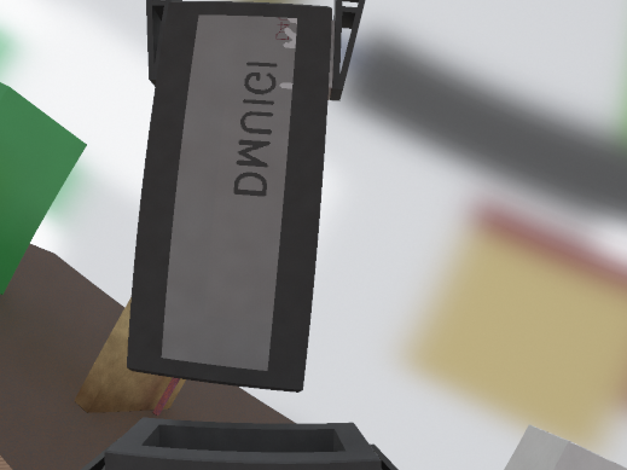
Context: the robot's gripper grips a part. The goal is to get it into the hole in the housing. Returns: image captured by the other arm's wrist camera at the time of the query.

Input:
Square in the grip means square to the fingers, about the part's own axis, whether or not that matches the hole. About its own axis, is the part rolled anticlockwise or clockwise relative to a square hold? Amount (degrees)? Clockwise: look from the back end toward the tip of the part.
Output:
0.0°
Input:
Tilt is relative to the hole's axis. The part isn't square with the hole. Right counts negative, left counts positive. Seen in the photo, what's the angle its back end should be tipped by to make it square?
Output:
4.1°
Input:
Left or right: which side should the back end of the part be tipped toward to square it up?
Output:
Left
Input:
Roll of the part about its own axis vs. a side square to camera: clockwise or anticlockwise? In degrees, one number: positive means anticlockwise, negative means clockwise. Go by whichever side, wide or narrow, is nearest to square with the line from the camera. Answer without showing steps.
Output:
-7.9
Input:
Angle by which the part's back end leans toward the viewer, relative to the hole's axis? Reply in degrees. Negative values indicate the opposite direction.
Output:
5.8
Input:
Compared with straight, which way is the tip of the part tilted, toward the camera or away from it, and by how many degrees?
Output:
Away from the camera, 5.8°
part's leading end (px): (217, 375)
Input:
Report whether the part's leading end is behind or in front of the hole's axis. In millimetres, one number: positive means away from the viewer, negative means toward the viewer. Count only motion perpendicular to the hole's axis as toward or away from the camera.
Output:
13.0
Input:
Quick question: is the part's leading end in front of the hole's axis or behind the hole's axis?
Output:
behind
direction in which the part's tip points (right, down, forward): [-0.09, 0.99, -0.07]
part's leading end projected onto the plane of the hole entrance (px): (217, 425)
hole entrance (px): (244, 439)
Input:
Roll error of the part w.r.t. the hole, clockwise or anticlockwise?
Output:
clockwise
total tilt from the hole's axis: 7.1°
